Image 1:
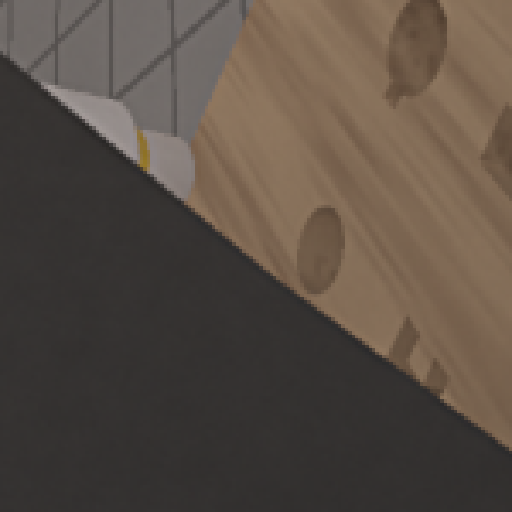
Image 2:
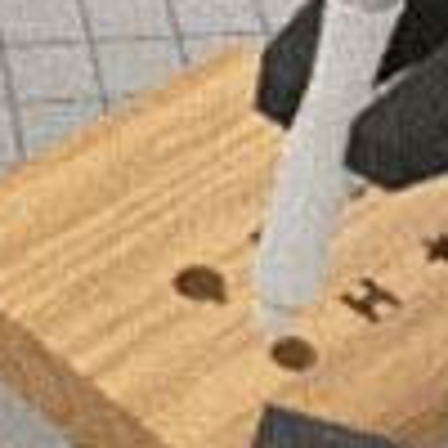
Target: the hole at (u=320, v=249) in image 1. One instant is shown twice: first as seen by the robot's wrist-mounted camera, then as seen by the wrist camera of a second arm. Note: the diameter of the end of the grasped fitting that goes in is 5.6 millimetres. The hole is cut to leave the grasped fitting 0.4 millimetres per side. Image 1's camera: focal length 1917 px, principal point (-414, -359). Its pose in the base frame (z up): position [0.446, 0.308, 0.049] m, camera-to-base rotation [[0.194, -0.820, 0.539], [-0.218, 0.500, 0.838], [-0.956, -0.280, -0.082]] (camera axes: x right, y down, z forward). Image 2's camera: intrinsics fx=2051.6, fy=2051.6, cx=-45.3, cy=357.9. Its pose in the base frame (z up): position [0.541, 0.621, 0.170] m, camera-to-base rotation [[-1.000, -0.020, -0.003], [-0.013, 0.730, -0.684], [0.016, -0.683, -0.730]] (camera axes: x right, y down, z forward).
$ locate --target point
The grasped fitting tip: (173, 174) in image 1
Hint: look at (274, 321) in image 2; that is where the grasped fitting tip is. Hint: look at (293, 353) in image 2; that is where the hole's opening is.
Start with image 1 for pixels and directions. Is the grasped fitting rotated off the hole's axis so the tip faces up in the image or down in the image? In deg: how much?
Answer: 3 degrees up
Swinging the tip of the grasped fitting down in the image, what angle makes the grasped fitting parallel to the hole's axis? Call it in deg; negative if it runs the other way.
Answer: +3
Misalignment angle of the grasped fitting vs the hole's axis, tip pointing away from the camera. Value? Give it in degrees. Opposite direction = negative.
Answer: +8
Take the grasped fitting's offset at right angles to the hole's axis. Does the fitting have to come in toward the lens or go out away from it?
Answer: in
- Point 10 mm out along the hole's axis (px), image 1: (192, 214)
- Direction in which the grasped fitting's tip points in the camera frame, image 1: [0.94, 0.26, 0.23]
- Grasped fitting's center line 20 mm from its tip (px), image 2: (310, 194)
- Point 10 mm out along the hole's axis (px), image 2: (304, 300)
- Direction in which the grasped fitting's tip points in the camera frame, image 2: [-0.12, 0.76, 0.64]
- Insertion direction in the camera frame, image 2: [-0.02, 0.68, 0.73]
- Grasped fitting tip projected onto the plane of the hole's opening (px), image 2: (265, 373)
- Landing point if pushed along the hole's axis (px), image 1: (293, 207)
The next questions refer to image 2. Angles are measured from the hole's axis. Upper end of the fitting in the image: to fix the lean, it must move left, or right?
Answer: left
